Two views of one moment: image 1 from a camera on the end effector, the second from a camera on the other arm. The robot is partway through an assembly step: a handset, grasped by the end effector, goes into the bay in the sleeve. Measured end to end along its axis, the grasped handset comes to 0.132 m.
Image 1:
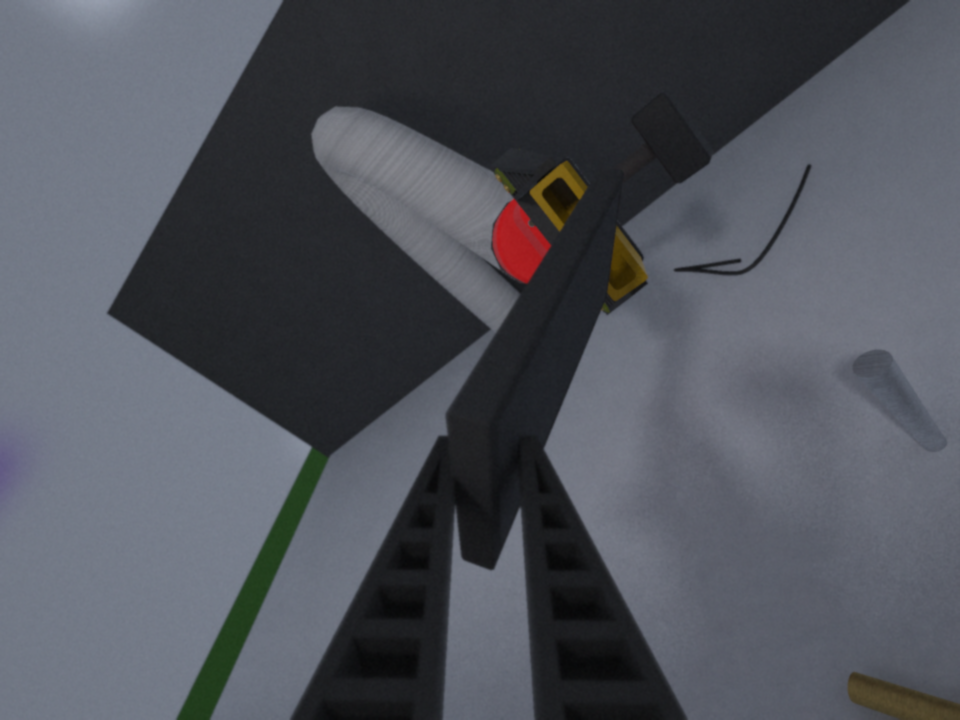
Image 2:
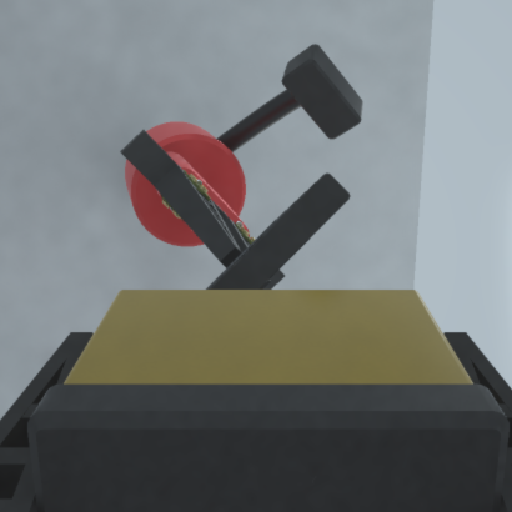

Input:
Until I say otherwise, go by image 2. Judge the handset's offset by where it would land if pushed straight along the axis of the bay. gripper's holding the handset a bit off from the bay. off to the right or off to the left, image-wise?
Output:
to the left
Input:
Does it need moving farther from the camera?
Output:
Yes.
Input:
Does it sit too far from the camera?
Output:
No.
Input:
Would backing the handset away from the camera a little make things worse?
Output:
No
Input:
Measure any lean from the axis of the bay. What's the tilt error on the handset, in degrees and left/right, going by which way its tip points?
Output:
5° right
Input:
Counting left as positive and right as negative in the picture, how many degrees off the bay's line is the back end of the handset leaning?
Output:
5°
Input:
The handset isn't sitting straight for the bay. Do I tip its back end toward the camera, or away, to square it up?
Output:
Toward
